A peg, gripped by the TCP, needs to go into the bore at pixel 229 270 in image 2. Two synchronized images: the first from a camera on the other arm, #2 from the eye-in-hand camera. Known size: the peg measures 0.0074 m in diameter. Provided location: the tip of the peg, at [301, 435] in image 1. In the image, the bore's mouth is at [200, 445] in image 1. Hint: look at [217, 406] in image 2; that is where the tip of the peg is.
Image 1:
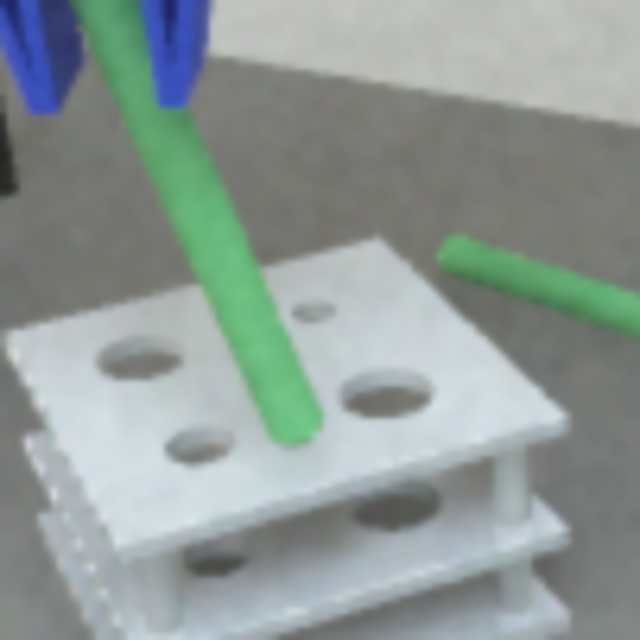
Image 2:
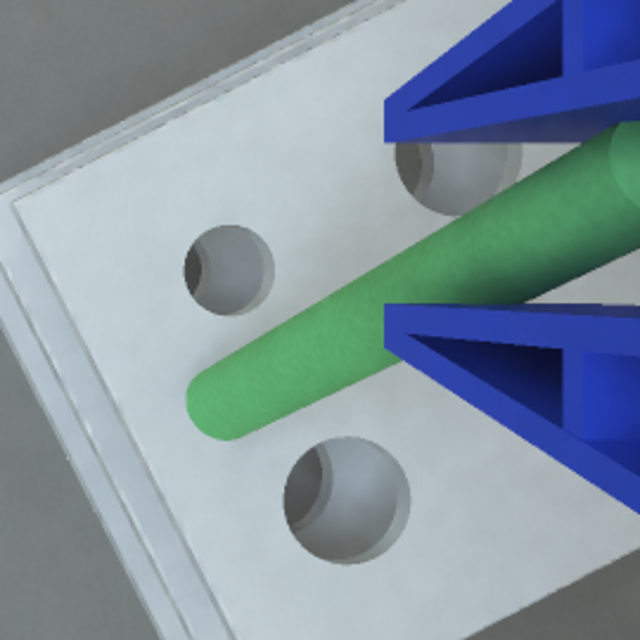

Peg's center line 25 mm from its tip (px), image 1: [224, 264]
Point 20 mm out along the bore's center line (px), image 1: [181, 308]
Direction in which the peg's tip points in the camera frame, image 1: [0.37, 0.82, 0.43]
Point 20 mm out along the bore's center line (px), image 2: [315, 271]
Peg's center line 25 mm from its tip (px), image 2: [333, 344]
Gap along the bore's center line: 0.0026 m
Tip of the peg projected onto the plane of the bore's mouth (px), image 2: [207, 404]
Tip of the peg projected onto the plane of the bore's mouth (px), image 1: [303, 452]
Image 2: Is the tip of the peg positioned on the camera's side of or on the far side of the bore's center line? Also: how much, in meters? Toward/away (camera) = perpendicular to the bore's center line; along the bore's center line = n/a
0.0006 m to the camera's side
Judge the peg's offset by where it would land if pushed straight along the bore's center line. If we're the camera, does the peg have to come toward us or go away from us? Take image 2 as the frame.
away from us
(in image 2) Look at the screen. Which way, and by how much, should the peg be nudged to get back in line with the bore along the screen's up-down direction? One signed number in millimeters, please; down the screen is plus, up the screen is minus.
-13.7 mm
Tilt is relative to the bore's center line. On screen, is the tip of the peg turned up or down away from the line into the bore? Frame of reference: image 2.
down
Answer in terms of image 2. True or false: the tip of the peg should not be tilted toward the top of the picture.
False
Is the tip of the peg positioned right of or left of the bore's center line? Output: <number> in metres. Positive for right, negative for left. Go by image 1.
+0.0129
